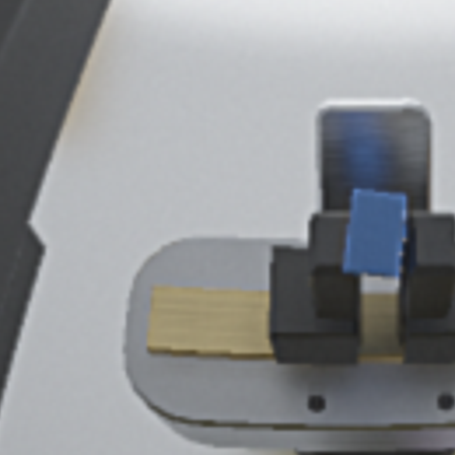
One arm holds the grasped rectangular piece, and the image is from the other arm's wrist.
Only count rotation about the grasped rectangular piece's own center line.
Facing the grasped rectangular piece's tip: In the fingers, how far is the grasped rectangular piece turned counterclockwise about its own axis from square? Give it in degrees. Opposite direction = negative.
-8
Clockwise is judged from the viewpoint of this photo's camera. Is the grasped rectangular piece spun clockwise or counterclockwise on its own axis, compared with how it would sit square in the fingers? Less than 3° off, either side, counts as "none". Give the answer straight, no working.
clockwise
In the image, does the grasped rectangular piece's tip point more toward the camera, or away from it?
toward
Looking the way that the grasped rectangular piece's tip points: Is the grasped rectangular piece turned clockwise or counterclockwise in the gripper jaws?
counterclockwise
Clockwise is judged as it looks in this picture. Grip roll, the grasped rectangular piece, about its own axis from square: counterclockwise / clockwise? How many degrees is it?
8° clockwise
